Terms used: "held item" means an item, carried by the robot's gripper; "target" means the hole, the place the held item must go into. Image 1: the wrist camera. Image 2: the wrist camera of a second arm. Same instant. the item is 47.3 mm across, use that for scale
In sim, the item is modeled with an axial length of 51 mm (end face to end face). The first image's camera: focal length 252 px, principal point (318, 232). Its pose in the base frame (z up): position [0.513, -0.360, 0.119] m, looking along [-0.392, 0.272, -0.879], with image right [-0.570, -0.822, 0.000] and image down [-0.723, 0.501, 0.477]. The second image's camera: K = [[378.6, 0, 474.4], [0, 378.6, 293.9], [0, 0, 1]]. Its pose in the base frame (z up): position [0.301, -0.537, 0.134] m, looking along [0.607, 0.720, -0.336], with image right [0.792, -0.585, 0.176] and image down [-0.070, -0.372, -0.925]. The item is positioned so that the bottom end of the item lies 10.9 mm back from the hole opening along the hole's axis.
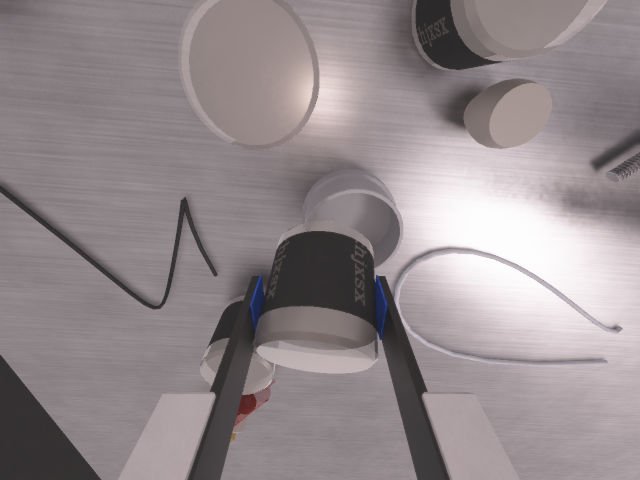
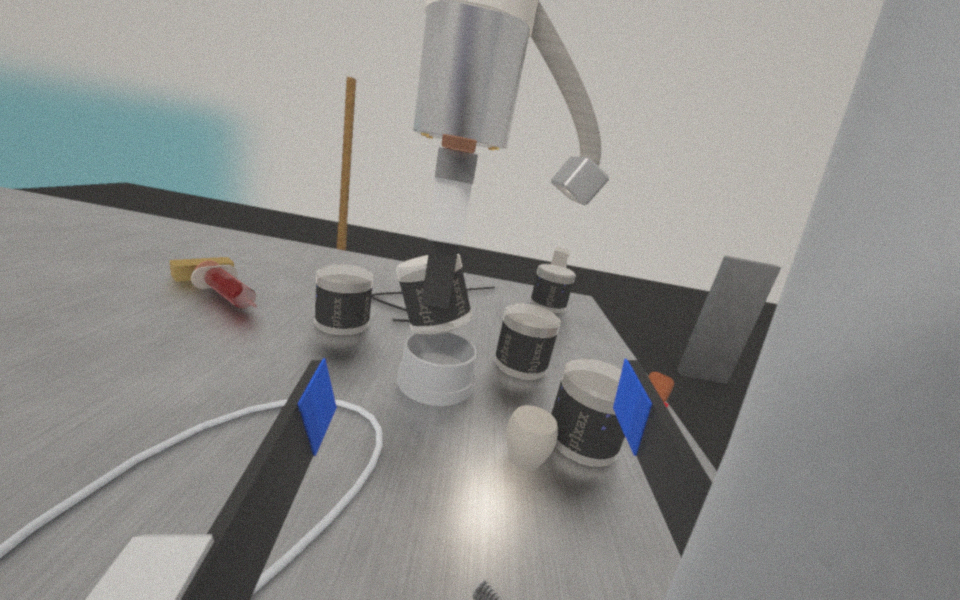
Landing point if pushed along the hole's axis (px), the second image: (440, 336)
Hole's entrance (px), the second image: (441, 346)
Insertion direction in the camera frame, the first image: [0.00, -0.48, 0.88]
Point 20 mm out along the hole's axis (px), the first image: (358, 257)
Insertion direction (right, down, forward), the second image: [-0.18, 0.93, 0.34]
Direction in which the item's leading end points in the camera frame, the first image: [0.10, -0.76, 0.64]
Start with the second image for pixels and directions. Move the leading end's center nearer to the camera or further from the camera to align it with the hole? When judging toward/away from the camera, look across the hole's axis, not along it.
Nearer
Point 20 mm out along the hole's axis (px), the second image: (445, 321)
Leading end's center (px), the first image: (325, 250)
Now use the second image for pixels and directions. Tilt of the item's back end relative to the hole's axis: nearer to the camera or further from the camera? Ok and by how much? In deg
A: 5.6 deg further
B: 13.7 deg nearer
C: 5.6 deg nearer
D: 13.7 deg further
A
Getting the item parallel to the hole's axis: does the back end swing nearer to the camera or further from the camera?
Nearer
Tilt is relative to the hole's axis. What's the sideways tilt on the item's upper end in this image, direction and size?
Left, 21.2°
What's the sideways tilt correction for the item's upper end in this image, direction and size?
Right, 21.2°
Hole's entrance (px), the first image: (353, 236)
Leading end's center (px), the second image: (442, 324)
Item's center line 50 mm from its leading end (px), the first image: (314, 356)
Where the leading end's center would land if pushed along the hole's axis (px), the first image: (324, 239)
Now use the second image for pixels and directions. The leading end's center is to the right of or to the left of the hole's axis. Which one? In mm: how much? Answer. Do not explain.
Left, 2 mm
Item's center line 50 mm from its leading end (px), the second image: (427, 260)
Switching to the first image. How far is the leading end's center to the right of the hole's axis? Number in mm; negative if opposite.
-16
